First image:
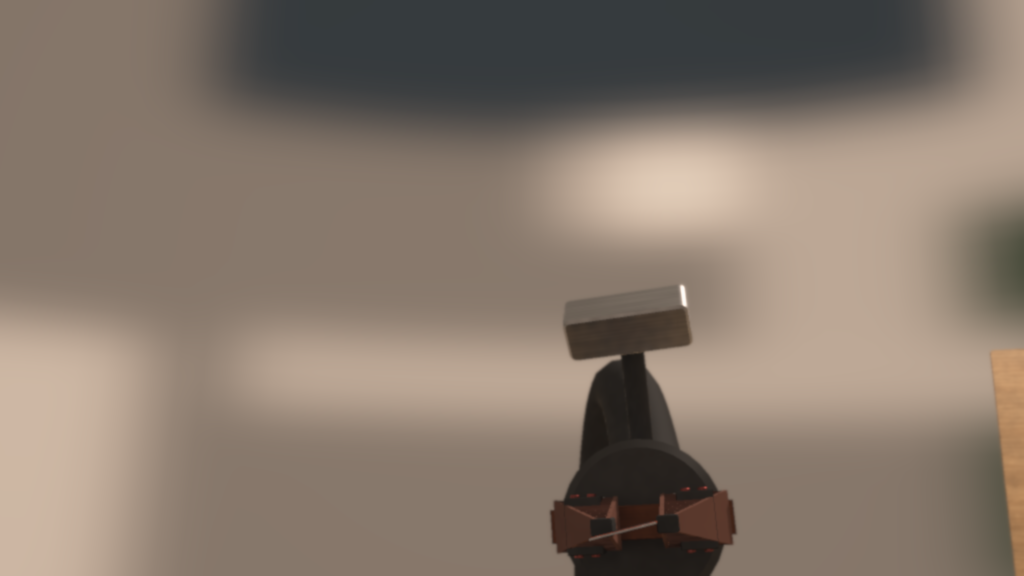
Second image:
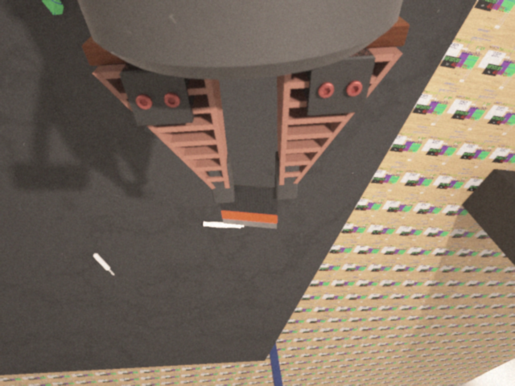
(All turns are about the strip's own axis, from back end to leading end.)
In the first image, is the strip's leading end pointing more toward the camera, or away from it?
Toward
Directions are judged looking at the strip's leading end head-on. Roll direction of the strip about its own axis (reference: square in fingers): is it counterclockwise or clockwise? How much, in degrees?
Counterclockwise, 11°
